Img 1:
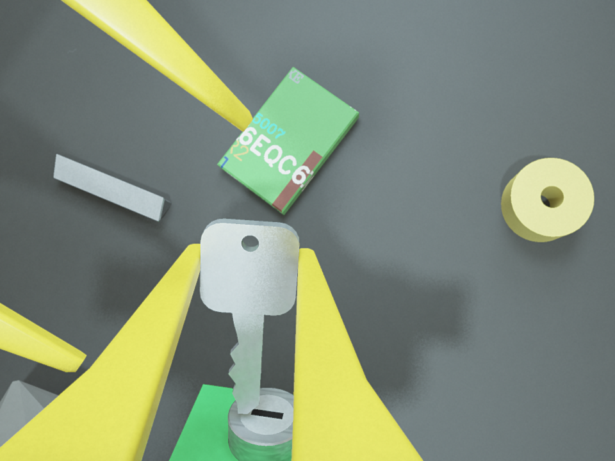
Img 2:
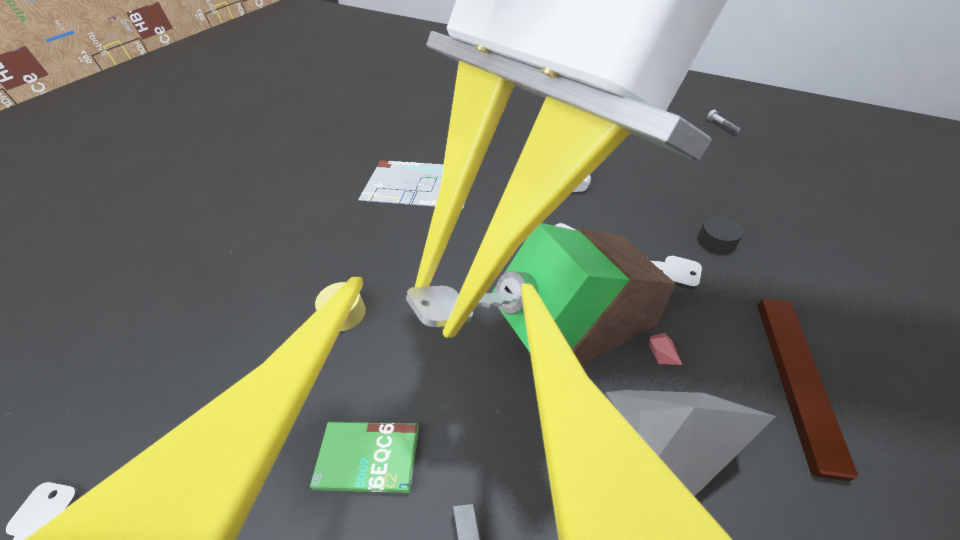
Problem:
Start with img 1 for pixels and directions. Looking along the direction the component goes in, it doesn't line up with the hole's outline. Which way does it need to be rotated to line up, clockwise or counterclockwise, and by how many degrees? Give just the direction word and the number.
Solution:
clockwise 8.4

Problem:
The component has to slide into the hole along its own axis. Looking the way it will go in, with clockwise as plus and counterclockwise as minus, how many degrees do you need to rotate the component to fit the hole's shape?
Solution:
+8.4°

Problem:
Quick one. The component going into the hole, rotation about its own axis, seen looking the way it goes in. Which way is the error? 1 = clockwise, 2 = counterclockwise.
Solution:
2

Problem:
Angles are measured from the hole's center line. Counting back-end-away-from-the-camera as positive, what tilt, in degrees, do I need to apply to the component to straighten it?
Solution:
-7.1 degrees

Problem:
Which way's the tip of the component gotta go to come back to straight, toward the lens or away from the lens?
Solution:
Away

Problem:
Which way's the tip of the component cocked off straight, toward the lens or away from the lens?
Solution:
Toward

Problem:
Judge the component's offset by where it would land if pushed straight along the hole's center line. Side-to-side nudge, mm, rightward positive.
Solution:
6.1 mm

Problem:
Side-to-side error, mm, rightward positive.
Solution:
-6.1 mm

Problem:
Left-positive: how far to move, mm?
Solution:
-6.1 mm

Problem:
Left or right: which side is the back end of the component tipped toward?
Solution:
Right
